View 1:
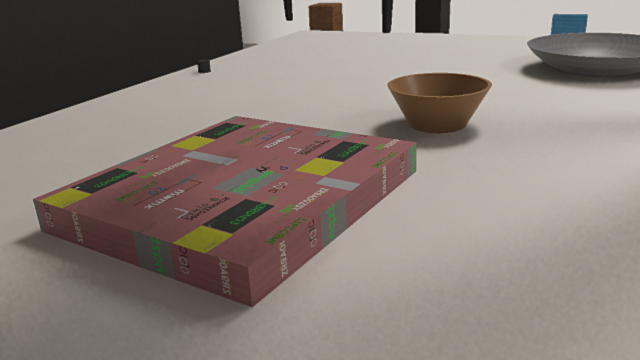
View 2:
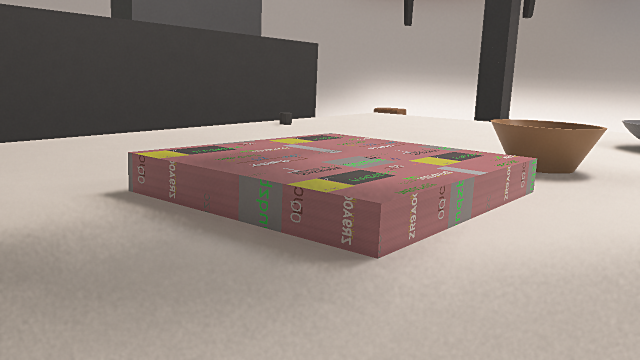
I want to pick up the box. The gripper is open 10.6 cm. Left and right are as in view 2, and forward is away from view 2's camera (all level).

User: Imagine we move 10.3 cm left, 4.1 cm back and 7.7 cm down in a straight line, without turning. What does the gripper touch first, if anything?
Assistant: Nothing
